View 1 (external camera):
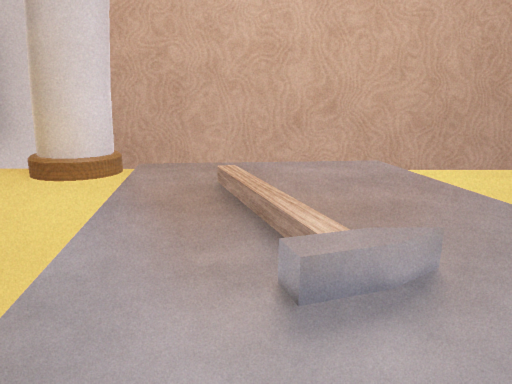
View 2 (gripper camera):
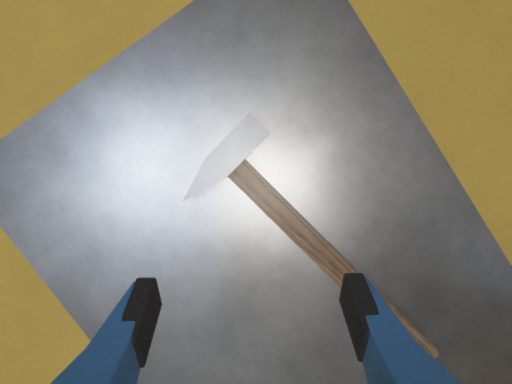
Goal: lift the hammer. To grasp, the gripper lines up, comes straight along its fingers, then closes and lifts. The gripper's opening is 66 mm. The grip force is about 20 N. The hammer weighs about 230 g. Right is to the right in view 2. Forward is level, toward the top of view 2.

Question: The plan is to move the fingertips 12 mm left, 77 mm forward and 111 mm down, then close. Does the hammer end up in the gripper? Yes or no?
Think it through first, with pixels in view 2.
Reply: Open fingertips: (183, 115) and (280, 114)
Their height above the table: 22 mm
Way in: clear.
The fingers overlap it by 1 mm from their tips.
They meet a corner or a slope.
That's too steep for friction to hold.
Answer: No

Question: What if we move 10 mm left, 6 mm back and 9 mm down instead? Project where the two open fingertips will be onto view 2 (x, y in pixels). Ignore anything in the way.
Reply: (140, 297) and (308, 293)

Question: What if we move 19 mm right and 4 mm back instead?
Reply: (212, 302) and (392, 298)

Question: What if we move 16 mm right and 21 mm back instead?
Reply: (204, 345) and (381, 340)

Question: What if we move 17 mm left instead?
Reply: (111, 291) and (294, 287)

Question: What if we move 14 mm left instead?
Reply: (119, 291) and (301, 287)

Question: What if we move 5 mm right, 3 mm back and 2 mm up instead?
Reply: (172, 301) and (356, 297)
